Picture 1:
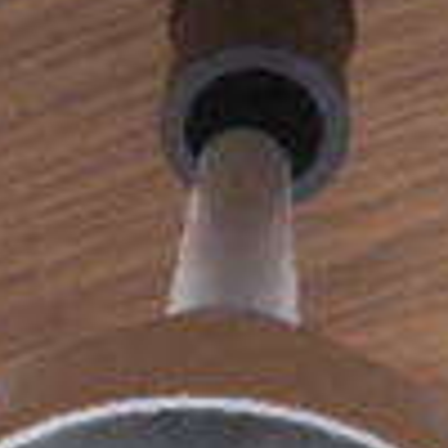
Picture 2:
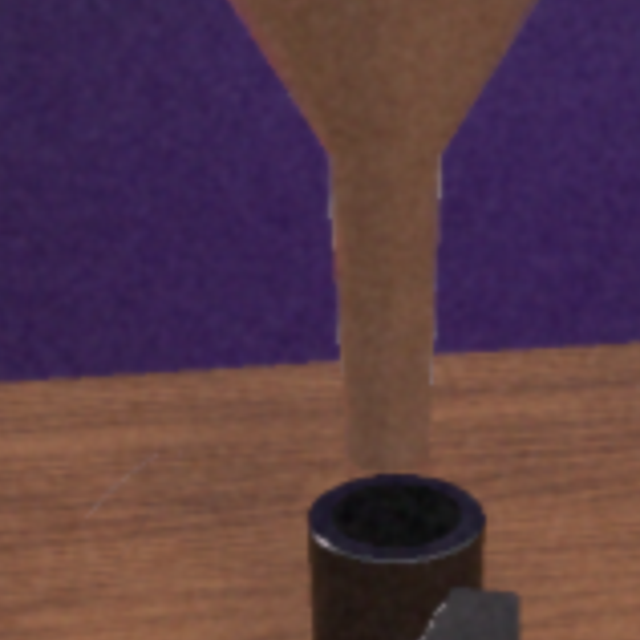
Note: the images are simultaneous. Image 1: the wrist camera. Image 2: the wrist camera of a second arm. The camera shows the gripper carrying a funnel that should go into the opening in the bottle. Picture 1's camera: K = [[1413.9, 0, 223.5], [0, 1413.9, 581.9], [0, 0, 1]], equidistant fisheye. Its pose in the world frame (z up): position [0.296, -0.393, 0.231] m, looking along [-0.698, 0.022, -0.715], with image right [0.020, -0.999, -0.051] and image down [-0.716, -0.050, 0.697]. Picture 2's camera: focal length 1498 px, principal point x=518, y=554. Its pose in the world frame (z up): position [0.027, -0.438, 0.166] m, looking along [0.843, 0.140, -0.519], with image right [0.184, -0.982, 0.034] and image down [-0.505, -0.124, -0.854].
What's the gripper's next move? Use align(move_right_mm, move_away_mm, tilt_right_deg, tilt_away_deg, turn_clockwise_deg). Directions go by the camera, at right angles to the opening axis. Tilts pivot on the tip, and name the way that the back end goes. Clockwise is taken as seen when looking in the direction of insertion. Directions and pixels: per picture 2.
align(1.1, 0.4, 0, 0, 0)
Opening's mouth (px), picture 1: x=254, y=131
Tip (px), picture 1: x=244, y=169
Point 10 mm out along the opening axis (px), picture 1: x=251, y=164
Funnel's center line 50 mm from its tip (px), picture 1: x=225, y=399
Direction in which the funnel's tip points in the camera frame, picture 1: [0.05, -0.70, 0.72]
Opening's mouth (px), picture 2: x=396, y=514
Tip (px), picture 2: x=387, y=453
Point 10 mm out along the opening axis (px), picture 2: x=395, y=453
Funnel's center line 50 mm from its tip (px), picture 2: x=384, y=97
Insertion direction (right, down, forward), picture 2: [-0.03, 0.85, 0.52]
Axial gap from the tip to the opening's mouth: 10.2 mm
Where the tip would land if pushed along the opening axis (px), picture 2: x=388, y=515
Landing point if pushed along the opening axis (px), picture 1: x=246, y=135
